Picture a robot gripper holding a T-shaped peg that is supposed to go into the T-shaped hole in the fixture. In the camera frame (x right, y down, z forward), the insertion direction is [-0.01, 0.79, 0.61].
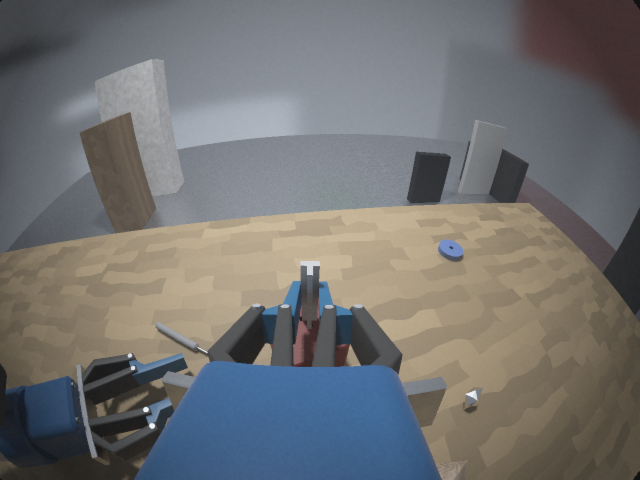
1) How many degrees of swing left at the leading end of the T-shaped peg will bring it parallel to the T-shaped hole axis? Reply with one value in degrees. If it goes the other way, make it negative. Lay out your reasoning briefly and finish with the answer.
Leading end at x=309, y=322
50 mm back along its center line: x=309, y=282
If it were straight, that would be at x=308, y=280
The difference has a component of 1.6 px right
At about 1.52 px/mm, that's 1.6 / 1.52 = 1.1 mm
Its tail end leans asin(1.1 / 50) = 1° that way, so its leading end points left
Final answer: -1

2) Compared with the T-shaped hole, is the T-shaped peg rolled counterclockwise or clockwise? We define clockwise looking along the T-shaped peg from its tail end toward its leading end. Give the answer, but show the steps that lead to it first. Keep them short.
Across its leading end, its midline runs from x=301, y=322 to x=316, y=322
Matched to the T-shaped hole, that would run from x=302, y=324 to x=316, y=320
So it's rolled about 23° clockwise
Final answer: clockwise

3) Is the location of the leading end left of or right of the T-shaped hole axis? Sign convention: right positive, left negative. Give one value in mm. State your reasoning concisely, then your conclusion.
Leading end at x=309, y=322, T-shaped hole at x=308, y=320
Gap along the axis ≈ 0.3 mm
Pushed straight in, it lands at x=309, y=322
Its miss has a component of 1.0 px right
Scale that way ≈ 1.23 px/mm
Offset = 1.0 / 1.23 = 0.8 mm
Final answer: 0.8

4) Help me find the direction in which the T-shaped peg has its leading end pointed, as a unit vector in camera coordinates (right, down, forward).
[-0.03, 0.78, 0.63]

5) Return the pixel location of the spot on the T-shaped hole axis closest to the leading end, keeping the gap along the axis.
x=308, y=320
